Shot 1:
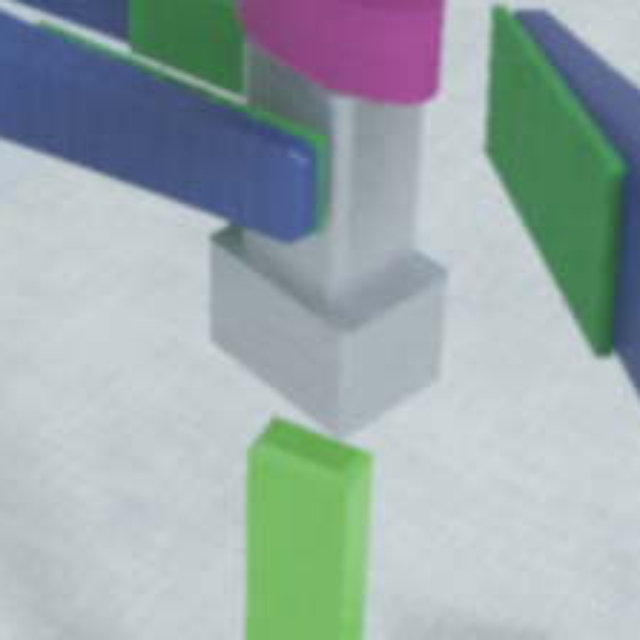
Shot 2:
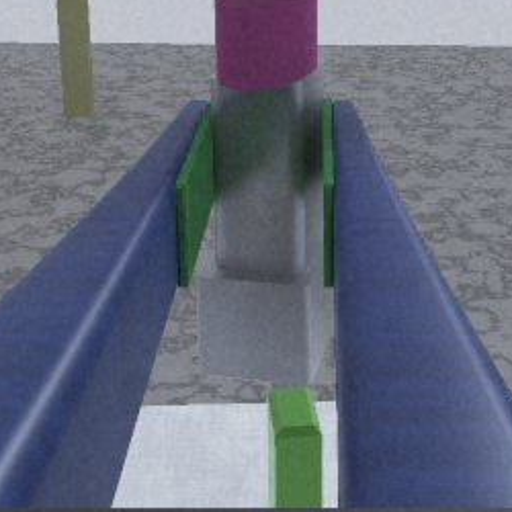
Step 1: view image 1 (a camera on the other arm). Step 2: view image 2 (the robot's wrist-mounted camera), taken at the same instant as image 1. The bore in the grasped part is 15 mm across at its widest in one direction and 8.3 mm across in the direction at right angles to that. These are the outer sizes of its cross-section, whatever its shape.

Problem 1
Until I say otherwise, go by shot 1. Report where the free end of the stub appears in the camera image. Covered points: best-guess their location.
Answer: [310, 445]
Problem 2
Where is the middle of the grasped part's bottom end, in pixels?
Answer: [323, 358]
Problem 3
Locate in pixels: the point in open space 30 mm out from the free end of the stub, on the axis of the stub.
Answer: [316, 261]
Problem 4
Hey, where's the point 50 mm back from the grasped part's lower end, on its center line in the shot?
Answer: [336, 22]
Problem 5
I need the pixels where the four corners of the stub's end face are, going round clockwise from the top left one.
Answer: [278, 416], [361, 448], [343, 474], [259, 441]
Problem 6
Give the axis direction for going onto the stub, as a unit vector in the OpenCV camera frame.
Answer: [0.02, 0.85, 0.52]
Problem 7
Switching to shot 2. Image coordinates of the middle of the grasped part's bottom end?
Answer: [273, 343]
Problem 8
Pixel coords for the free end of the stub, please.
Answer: [293, 406]
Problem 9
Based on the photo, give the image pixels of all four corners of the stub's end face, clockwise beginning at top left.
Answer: [274, 389], [304, 387], [313, 424], [281, 427]
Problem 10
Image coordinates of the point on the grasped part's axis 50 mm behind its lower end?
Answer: [268, 46]
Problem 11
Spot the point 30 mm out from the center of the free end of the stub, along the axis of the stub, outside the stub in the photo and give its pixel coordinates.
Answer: [292, 240]
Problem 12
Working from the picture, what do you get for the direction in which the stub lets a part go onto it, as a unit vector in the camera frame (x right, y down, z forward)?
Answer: [0.00, 0.97, 0.26]
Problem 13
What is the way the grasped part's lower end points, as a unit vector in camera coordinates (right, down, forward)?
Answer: [0.00, 0.97, 0.26]
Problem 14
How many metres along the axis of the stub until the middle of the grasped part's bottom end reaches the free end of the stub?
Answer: 0.0120 m
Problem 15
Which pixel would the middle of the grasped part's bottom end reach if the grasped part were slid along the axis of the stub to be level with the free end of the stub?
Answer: [273, 408]
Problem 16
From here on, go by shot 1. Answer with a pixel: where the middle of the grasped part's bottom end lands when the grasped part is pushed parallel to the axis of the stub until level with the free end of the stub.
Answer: [320, 428]
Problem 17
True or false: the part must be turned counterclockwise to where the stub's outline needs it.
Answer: True
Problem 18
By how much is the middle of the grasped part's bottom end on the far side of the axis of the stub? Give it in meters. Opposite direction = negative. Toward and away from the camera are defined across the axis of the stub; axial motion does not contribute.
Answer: 0.0031
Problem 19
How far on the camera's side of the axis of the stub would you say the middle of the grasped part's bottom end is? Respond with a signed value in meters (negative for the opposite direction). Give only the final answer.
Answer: -0.0031
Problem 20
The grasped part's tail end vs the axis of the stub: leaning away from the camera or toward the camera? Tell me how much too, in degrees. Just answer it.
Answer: 0.0 degrees
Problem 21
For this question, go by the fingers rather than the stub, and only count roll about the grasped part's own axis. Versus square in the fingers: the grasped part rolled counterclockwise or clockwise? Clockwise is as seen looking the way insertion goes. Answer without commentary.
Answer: Clockwise
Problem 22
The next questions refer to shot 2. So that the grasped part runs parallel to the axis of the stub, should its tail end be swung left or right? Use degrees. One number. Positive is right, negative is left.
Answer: 0.0
